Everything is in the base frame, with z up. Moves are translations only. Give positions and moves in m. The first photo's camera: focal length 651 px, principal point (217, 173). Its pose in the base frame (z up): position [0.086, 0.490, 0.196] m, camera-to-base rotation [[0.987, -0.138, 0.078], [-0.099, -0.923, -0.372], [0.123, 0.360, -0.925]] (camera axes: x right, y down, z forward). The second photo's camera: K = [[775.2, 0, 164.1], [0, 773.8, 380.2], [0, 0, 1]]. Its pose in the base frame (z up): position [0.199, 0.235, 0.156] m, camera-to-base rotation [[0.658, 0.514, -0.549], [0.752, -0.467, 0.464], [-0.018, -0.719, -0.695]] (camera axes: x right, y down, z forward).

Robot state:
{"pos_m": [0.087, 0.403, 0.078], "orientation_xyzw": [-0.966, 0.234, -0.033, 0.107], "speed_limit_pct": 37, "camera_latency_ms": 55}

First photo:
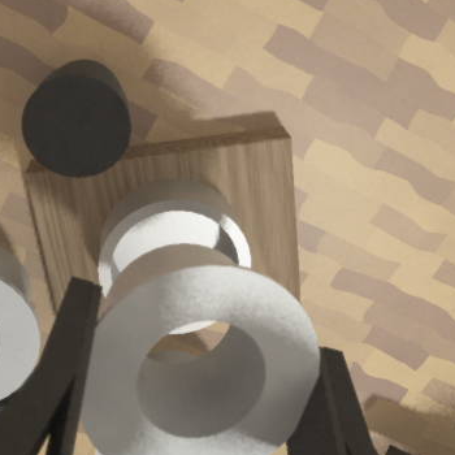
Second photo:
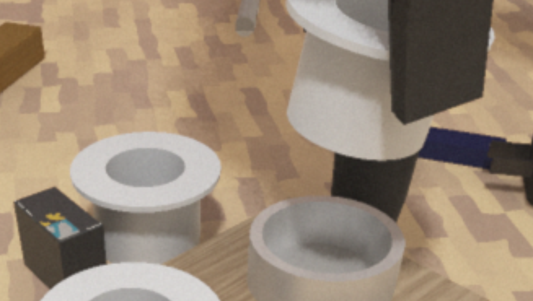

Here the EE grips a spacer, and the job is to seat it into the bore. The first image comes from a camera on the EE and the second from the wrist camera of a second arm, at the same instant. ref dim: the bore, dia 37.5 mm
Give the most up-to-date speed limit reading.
37%
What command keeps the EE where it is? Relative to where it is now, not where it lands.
[0.000, 0.000, 0.000]
